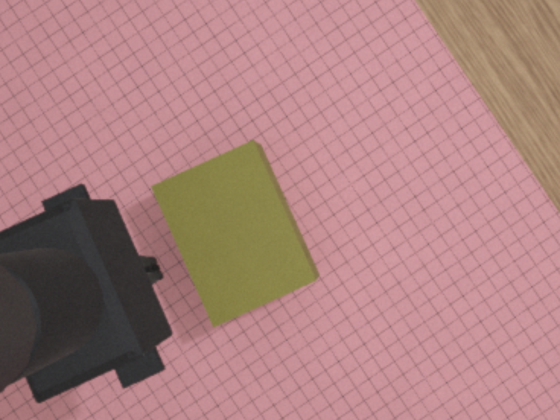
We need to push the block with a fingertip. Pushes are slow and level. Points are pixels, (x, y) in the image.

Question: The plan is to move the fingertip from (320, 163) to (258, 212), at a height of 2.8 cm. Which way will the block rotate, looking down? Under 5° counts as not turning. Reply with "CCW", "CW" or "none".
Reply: none

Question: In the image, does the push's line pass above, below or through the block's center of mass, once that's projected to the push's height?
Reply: Through it

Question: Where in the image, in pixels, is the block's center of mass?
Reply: (238, 232)

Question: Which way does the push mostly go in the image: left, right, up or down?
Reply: left
